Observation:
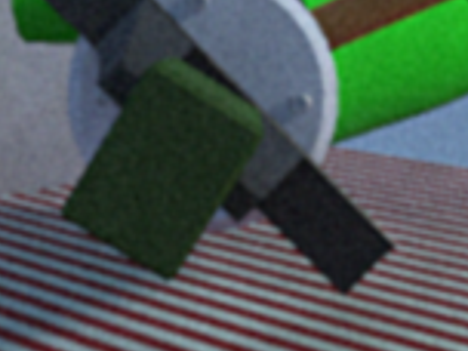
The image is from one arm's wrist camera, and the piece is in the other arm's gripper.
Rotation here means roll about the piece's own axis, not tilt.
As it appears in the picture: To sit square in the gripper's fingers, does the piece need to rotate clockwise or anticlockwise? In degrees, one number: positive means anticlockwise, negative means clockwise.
-13

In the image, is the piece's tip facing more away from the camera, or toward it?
Toward
